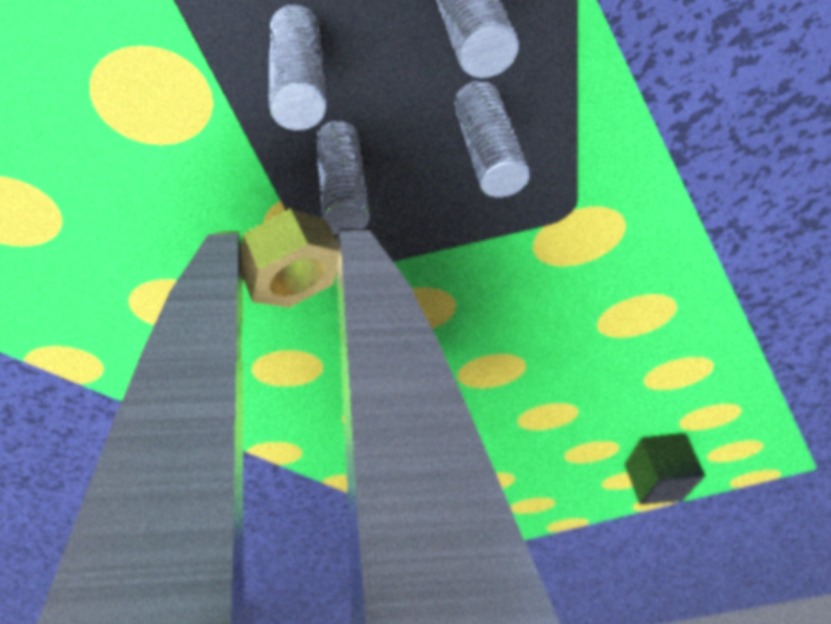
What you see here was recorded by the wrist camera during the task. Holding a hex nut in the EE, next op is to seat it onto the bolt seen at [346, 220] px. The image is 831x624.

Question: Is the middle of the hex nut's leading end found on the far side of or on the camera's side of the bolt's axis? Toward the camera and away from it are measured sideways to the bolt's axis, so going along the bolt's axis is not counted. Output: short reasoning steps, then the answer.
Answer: Leading end at (281, 242), bolt at (346, 220)
Gap along the axis ≈ 11.8 mm
Pushed straight on, it lands at (280, 196)
Its miss has a component of 27.6 px towards the camera
Scale that way ≈ 3.41 px/mm
Offset = 27.6 / 3.41 = 8.1 mm
Answer: camera's side
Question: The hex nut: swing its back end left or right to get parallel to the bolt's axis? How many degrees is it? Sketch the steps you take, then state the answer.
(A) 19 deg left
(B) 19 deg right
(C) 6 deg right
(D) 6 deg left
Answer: Leading end at (281, 242)
10 mm back along its center line: (300, 284)
If it were straight, that would be at (281, 285)
The difference has a component of 19.1 px right
At about 5.73 px/mm, that's 19.1 / 5.73 = 3.3 mm
Its back end leans asin(3.3 / 10) = 19° that way, so its leading end points left
Answer: A
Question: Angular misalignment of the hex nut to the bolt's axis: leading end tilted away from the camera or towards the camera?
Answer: towards
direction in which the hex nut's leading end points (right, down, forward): [-0.39, -0.73, 0.56]
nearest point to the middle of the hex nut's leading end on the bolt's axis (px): (350, 265)
